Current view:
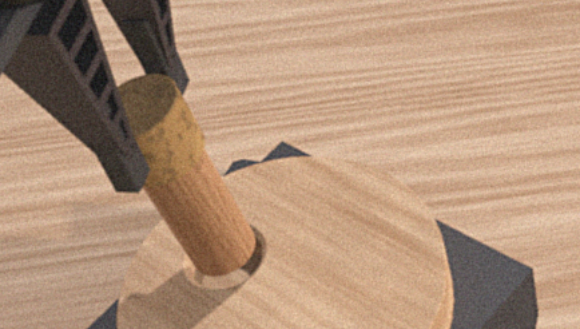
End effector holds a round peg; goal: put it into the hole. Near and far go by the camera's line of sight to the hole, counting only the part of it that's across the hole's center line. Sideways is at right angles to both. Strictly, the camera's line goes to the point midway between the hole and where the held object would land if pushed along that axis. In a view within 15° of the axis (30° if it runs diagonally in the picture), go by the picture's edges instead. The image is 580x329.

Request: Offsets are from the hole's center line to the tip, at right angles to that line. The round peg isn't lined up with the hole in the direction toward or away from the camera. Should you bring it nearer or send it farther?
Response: Farther

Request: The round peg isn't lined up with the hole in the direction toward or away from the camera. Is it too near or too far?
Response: Too near

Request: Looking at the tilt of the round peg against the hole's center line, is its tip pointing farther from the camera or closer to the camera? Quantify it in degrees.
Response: 2.2 degrees closer

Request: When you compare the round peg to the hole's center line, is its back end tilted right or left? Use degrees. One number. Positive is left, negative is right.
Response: 4.8

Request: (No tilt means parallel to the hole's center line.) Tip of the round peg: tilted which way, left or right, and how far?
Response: 4.8° to the right
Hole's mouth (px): (224, 255)
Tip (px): (223, 249)
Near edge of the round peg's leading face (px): (233, 271)
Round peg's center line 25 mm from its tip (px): (196, 204)
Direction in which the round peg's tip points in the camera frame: [0.34, 0.60, 0.72]
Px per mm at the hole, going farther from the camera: 2.1
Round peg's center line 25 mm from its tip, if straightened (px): (202, 203)
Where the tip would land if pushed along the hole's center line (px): (229, 262)
